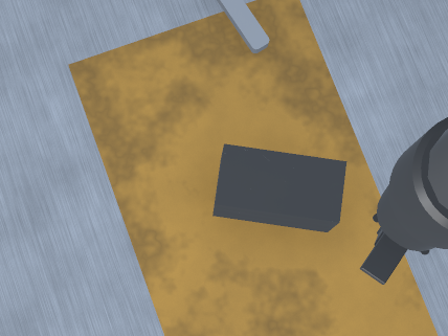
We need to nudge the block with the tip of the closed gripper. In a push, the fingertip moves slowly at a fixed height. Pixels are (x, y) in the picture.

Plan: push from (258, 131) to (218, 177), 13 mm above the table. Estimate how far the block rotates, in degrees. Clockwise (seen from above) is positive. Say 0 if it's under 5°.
-31
